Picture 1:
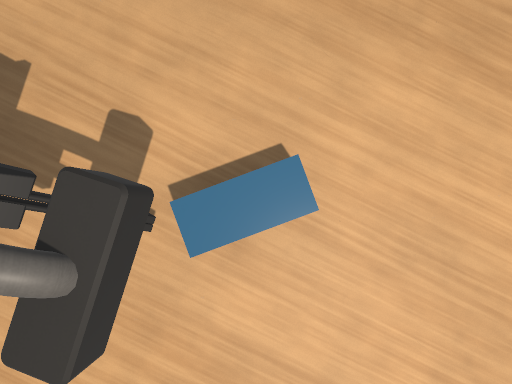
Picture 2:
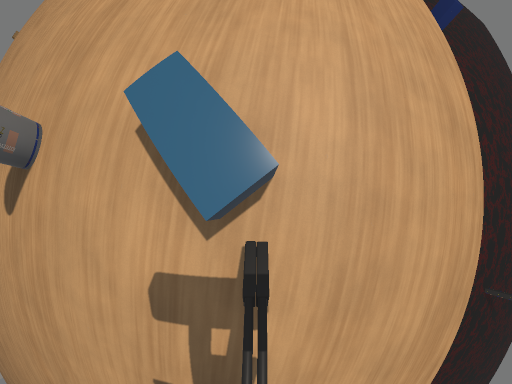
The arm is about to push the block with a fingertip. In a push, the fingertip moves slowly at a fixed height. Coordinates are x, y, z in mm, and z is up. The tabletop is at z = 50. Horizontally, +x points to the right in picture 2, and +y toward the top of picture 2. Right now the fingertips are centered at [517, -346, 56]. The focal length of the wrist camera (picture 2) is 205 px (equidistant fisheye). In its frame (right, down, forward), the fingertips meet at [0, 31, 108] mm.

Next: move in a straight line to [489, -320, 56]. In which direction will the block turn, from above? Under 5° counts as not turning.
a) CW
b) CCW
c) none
a

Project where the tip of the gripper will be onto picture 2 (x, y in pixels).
[205, 200]
